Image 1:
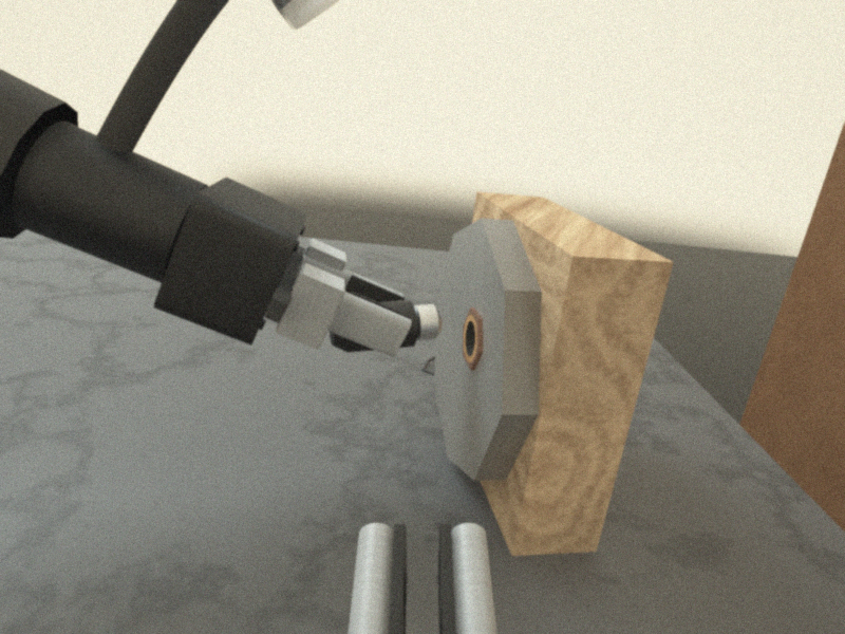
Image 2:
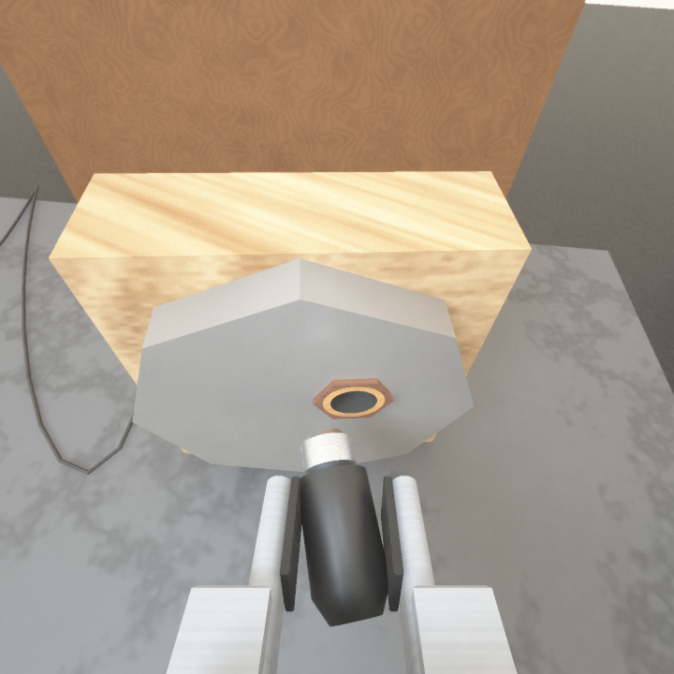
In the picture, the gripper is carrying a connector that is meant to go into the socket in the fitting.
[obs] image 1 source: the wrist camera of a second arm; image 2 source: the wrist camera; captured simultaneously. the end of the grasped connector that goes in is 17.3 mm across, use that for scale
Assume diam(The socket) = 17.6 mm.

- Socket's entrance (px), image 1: [470, 338]
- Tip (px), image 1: [438, 321]
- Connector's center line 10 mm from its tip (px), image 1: [418, 322]
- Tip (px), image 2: [324, 435]
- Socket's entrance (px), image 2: [353, 402]
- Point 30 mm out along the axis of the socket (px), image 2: [361, 484]
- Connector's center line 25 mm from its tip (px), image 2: [338, 512]
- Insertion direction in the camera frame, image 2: [-0.07, -0.79, 0.61]
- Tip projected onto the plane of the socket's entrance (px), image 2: [323, 398]
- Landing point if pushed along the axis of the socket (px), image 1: [465, 322]

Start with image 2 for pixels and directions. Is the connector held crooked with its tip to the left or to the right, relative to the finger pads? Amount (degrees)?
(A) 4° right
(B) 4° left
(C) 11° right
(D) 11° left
D

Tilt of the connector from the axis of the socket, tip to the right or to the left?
Left

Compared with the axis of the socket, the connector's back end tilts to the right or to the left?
Right

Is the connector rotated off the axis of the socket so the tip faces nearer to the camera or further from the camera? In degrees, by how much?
4° nearer

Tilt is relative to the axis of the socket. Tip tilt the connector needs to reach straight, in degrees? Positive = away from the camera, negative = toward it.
+4°

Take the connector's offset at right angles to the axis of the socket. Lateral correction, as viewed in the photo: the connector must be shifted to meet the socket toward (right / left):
Right

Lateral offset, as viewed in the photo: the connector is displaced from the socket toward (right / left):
Left

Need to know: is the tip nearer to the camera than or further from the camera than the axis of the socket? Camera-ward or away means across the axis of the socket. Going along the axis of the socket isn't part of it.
Nearer

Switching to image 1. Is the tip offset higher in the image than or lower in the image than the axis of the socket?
Higher

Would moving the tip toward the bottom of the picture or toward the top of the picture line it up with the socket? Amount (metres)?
0.0079 m down
